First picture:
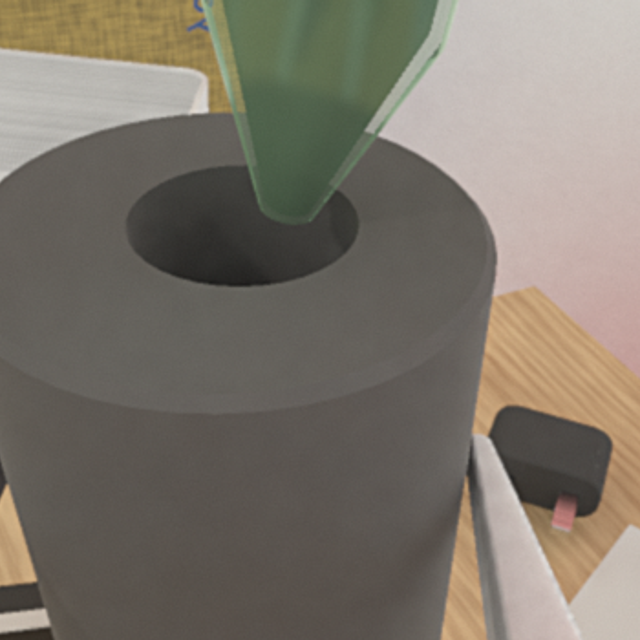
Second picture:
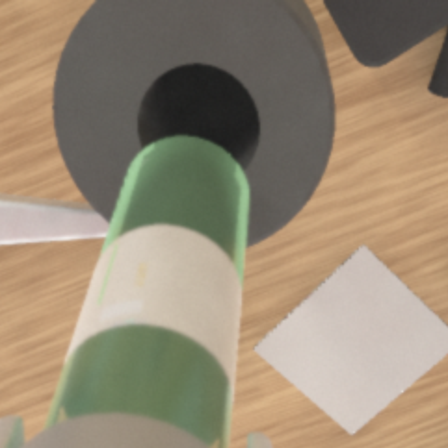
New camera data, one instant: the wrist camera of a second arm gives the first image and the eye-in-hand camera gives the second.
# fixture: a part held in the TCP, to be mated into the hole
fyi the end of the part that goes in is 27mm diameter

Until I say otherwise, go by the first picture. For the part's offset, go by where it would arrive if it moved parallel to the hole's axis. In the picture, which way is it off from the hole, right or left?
right
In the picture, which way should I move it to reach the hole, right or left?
left
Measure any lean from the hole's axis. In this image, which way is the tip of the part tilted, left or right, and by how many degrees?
Left, 11 degrees
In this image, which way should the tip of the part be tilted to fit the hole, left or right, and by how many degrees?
Right, 11 degrees
